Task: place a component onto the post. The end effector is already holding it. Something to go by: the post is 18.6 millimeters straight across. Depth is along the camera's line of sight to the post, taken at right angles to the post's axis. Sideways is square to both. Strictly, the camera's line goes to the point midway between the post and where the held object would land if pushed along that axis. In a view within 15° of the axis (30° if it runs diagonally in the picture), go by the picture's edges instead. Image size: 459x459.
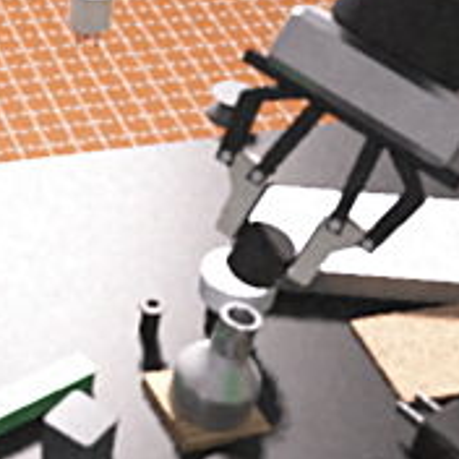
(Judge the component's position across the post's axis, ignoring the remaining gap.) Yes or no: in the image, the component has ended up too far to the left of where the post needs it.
Yes

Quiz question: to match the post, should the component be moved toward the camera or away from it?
Away from it

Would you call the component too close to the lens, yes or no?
Yes

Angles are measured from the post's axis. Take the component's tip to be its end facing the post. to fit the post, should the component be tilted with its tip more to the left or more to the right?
right

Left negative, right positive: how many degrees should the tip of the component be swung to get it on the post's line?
10°

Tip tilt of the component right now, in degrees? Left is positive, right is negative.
+10°
